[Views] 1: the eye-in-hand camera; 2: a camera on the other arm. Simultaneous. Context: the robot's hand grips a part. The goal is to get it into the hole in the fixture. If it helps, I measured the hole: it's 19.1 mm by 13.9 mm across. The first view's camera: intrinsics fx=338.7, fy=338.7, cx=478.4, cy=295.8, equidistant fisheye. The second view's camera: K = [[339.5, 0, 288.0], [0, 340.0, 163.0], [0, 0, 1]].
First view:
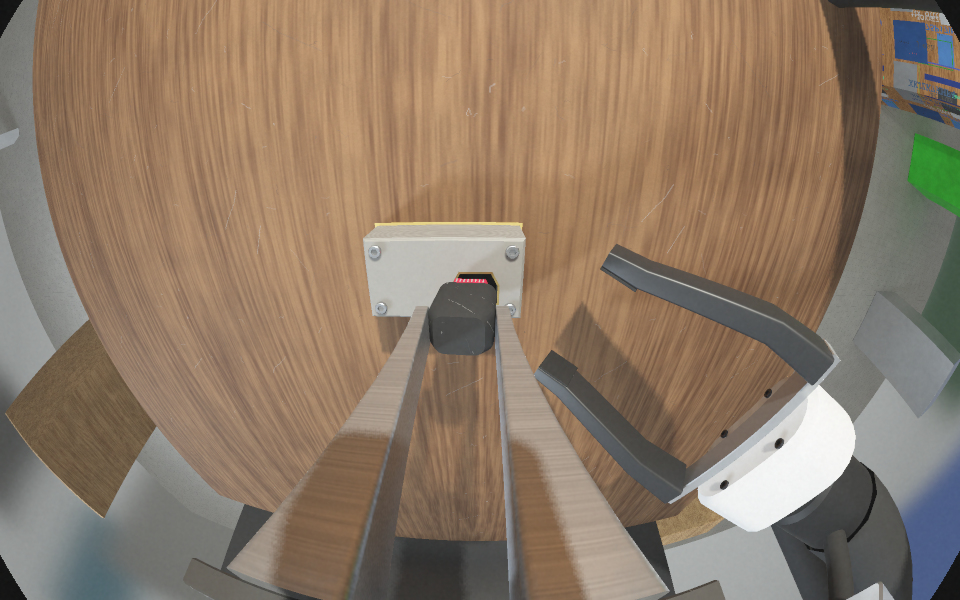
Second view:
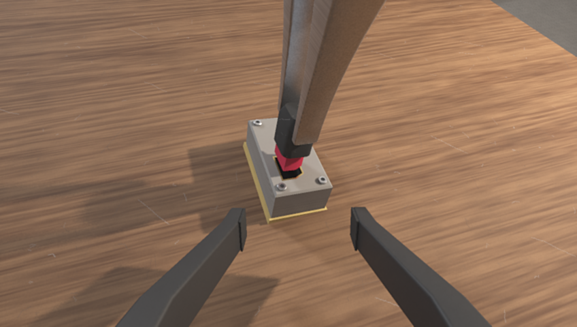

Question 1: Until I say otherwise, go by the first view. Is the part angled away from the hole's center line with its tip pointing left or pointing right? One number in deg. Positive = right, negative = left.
+4.8
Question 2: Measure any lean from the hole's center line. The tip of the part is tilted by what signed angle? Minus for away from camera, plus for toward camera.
-3.0°
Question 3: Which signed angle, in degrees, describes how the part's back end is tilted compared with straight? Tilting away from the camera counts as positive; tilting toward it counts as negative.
-3.0°
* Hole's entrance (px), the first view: (475, 288)
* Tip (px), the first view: (470, 293)
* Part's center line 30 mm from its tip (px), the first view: (461, 325)
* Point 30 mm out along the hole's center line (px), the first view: (474, 323)
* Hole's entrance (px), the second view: (288, 166)
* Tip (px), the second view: (288, 160)
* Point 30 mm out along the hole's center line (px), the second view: (296, 132)
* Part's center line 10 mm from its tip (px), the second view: (291, 148)
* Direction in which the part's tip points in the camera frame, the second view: [-0.17, 0.73, 0.66]
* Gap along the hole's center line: 4.1 mm
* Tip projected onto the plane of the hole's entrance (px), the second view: (287, 164)
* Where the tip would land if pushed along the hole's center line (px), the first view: (470, 289)
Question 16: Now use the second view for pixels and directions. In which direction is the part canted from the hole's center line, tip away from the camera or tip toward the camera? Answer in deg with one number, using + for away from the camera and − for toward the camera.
-5.6
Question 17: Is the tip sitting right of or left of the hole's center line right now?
Left
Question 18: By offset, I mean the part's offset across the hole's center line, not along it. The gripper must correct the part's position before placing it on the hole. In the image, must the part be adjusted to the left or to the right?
To the right
